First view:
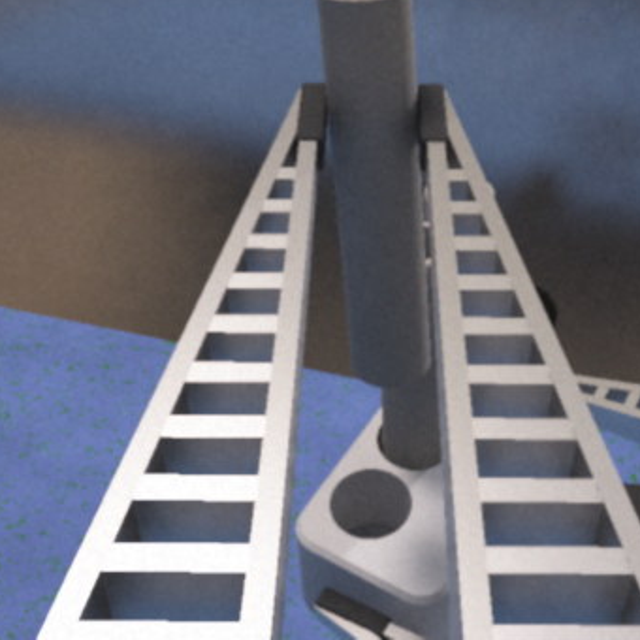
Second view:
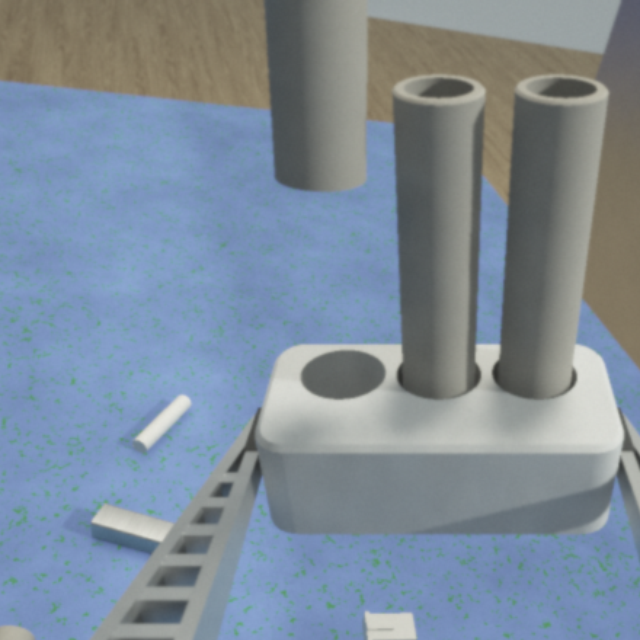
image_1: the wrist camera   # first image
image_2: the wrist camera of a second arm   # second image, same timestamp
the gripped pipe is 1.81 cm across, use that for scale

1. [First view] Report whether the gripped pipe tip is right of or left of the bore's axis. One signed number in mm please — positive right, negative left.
6
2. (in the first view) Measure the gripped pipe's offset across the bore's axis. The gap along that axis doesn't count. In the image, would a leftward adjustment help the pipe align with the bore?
Yes
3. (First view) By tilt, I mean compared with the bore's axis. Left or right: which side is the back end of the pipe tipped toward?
Left
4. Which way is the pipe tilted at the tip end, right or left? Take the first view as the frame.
Right
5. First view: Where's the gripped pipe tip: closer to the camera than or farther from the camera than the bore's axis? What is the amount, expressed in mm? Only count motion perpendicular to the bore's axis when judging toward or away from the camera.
Closer, 3 mm
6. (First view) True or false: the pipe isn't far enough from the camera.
True
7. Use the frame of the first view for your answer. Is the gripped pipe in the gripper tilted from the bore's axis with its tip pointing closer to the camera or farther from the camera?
Closer
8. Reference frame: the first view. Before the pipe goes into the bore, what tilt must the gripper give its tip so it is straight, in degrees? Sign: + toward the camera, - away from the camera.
-5.4°
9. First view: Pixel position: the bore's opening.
(370, 502)
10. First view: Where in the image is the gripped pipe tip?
(390, 361)
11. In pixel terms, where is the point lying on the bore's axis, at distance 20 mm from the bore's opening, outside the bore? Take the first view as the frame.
(368, 449)
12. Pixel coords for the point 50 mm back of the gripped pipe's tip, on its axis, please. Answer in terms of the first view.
(376, 168)
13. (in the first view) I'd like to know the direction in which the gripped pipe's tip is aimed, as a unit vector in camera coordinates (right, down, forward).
[0.06, 0.91, 0.42]
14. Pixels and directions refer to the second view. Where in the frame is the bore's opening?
(343, 373)
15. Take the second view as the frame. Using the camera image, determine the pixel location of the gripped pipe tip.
(320, 177)
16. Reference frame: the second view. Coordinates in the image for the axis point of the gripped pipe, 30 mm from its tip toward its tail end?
(316, 8)
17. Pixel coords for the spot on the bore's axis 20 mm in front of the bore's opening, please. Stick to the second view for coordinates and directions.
(336, 303)
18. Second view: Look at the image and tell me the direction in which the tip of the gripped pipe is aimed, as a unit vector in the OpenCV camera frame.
[-0.06, 0.83, 0.56]
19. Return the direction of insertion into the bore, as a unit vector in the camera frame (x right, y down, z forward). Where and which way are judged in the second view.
[0.00, 0.78, 0.63]
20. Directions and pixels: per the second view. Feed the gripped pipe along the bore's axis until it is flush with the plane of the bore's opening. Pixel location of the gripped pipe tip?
(341, 389)
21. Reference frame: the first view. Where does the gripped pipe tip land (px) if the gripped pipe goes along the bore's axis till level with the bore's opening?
(393, 513)
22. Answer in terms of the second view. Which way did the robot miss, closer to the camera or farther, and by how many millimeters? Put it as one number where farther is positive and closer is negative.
-7 mm
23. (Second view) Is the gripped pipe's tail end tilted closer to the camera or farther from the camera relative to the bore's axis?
Farther
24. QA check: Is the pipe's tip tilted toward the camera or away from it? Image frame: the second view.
The tip is tilted 4.3° toward the camera.
